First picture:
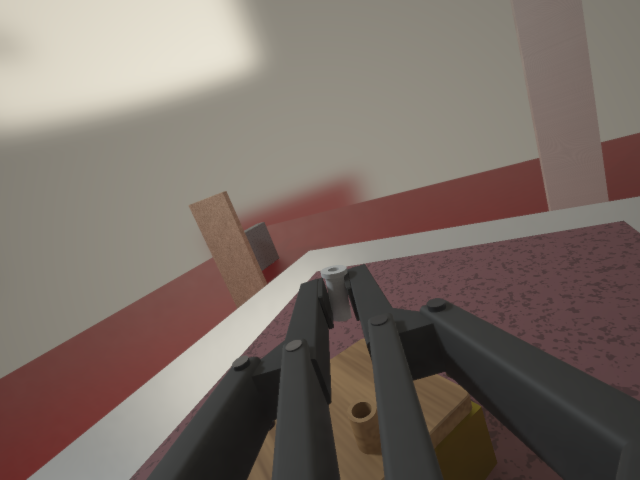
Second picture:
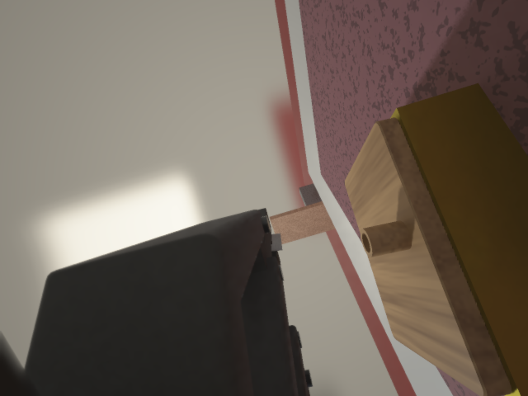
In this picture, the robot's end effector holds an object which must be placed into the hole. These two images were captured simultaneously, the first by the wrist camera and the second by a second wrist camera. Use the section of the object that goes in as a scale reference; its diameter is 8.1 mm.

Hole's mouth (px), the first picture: [361, 409]
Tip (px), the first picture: [342, 317]
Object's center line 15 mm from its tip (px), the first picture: [336, 284]
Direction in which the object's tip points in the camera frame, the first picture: [0.18, 0.96, 0.20]
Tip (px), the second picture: [281, 241]
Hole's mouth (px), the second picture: [366, 242]
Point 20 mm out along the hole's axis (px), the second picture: [319, 252]
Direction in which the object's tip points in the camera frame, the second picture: [0.99, -0.12, -0.03]
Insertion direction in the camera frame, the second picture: [0.97, -0.22, -0.05]
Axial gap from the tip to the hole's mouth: 35 mm
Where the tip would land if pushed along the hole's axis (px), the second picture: [354, 225]
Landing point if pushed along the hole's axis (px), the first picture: [363, 386]
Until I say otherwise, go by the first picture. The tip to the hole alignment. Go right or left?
Left
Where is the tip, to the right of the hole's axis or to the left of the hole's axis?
Right
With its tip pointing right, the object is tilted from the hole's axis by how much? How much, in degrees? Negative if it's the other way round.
-6
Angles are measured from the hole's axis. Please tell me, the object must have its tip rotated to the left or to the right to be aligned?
To the right.
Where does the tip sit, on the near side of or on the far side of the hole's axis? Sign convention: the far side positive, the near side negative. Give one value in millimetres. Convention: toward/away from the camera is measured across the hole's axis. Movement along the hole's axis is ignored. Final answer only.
13
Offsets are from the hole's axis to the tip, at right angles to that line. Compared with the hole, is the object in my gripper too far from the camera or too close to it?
It's too far from the camera.
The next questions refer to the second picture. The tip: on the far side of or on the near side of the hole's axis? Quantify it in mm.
11 mm to the far side
